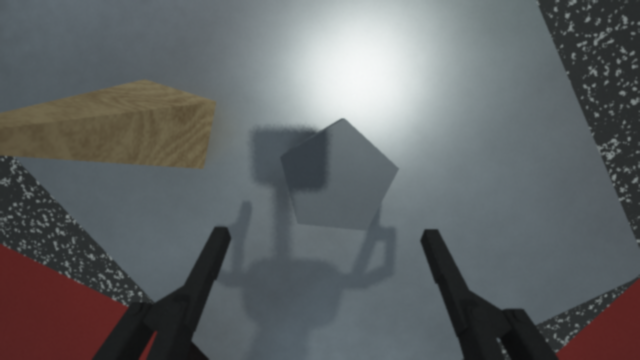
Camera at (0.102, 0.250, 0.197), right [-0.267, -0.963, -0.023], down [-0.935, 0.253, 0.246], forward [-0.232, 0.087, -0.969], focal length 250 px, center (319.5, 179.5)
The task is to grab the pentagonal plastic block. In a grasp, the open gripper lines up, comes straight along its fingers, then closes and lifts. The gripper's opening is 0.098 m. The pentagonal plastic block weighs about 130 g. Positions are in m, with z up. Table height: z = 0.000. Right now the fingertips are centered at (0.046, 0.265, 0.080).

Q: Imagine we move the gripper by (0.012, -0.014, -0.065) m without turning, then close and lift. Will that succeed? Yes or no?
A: Yes

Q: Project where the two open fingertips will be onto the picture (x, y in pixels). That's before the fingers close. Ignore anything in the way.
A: (273, 174) and (405, 175)

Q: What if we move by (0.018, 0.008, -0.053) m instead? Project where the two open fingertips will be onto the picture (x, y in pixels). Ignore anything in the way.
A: (238, 179) and (377, 180)

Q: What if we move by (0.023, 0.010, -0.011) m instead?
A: (204, 189) and (387, 190)

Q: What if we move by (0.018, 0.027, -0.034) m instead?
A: (200, 192) and (354, 194)

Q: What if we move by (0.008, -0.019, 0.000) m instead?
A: (260, 209) and (458, 210)
